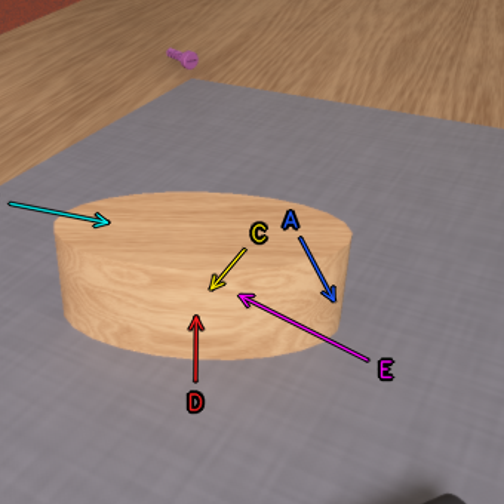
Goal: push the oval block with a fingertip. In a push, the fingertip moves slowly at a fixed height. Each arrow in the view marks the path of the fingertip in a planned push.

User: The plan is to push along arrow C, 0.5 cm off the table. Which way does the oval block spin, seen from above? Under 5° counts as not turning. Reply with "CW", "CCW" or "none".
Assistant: none
